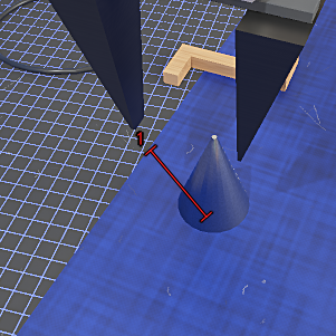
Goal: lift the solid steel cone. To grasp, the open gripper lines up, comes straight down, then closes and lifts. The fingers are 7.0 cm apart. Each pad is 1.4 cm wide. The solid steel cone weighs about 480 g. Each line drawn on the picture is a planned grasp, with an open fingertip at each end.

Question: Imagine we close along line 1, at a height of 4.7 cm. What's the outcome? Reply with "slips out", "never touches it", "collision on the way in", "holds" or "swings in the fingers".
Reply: never touches it
